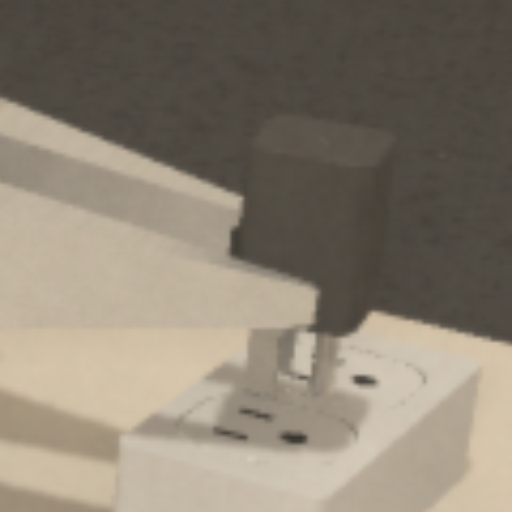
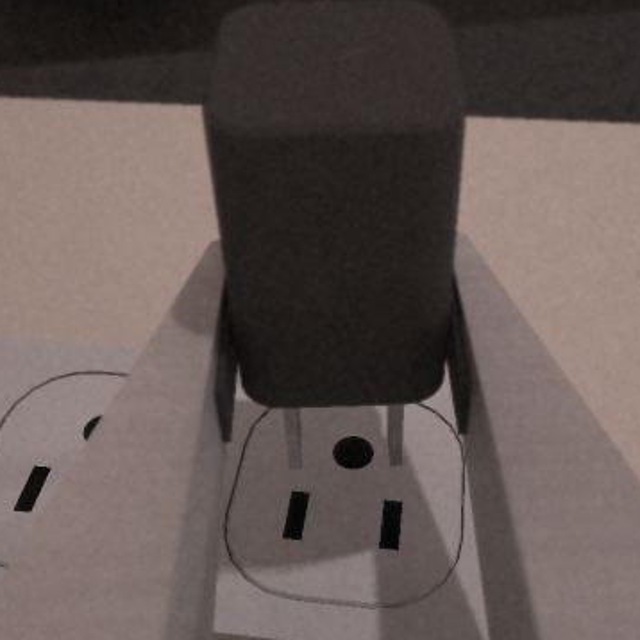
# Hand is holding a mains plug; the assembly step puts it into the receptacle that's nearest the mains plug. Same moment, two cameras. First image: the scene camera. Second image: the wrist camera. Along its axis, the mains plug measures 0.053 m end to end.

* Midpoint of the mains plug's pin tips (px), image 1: (291, 387)
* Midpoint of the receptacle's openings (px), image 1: (266, 430)
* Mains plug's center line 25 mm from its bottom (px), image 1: (306, 271)
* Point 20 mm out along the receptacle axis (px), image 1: (278, 339)
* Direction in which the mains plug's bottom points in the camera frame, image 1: [-0.04, 0.91, 0.42]
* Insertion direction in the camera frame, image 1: [-0.04, 0.91, 0.42]
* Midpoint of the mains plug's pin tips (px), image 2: (343, 417)
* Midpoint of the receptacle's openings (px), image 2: (348, 487)
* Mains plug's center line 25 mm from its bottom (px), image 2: (339, 277)
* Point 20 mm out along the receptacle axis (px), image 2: (345, 390)
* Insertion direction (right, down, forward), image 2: [0.02, 0.76, 0.65]
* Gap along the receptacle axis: 10.2 mm
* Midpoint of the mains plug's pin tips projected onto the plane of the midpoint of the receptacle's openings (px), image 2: (345, 464)
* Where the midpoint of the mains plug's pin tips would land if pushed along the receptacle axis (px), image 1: (285, 433)
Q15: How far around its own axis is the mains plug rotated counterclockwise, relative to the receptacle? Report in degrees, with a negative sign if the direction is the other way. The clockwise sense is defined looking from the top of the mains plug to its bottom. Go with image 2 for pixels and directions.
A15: +9
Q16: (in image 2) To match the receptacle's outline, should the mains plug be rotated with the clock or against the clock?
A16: with
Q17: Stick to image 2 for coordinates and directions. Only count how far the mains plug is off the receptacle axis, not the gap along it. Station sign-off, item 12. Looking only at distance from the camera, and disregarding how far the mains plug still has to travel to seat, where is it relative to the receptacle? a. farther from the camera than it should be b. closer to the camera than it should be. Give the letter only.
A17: a
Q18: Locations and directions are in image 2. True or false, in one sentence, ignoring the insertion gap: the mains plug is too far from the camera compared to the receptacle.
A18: True, it is too far from the camera.
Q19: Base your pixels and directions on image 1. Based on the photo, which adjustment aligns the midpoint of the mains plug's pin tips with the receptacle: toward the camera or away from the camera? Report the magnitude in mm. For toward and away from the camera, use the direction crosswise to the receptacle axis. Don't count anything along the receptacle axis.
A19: 0.5 mm away
